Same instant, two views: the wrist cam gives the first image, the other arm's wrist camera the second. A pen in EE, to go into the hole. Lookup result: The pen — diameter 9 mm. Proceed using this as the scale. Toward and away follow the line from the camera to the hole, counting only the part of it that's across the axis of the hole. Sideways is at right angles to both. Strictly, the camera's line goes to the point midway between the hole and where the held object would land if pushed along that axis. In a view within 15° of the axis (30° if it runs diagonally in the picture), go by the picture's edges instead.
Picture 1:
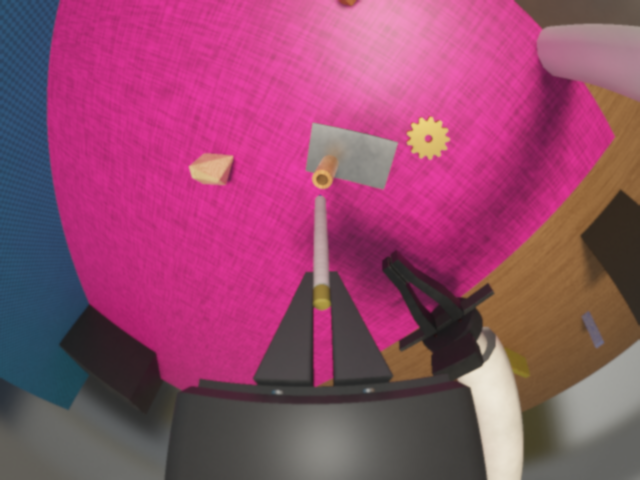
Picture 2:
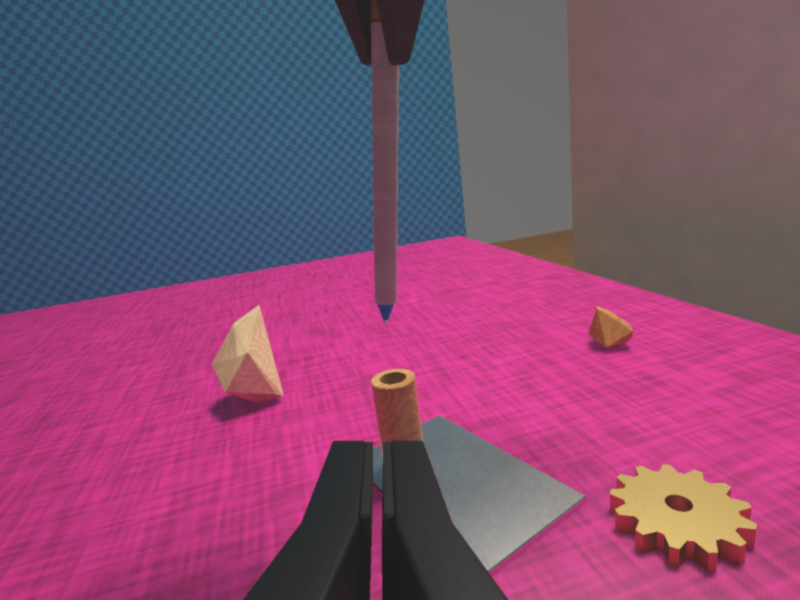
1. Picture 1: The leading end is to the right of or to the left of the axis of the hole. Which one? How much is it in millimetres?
right, 4 mm
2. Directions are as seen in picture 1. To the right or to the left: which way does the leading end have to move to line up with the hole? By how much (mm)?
left, 4 mm
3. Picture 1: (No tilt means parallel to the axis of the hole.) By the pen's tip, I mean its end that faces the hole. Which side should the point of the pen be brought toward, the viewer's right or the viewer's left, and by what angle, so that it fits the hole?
The viewer's right, 10.6°
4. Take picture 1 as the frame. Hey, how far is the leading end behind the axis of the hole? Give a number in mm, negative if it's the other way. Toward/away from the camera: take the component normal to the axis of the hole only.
+1
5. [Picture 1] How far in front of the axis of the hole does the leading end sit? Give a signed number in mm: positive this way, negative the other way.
-1
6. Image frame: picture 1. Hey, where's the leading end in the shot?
(320, 194)
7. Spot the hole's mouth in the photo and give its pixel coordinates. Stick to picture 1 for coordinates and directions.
(322, 179)
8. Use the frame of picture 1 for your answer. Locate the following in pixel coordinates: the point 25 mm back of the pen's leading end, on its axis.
(320, 209)
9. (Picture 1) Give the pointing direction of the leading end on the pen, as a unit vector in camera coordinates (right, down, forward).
[-0.01, -0.59, 0.81]
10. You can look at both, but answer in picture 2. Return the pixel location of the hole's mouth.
(392, 378)
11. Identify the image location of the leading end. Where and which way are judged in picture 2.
(385, 324)
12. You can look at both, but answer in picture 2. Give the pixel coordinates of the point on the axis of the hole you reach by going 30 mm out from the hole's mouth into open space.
(383, 312)
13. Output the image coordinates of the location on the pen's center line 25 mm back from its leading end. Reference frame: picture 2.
(385, 267)
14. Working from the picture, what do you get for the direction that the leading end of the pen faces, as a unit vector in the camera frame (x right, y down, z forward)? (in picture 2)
[-0.01, 0.91, 0.42]
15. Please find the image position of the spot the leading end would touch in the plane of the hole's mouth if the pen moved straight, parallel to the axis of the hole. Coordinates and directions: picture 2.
(393, 382)
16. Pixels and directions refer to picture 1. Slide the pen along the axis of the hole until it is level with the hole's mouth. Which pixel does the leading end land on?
(325, 182)
